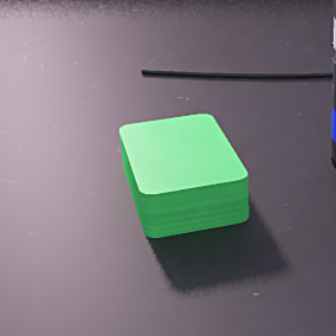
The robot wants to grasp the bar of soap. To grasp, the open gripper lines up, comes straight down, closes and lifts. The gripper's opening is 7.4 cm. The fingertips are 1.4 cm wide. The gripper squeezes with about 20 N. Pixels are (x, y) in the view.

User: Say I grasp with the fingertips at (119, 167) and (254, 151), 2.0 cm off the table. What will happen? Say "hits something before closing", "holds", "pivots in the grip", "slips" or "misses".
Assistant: holds
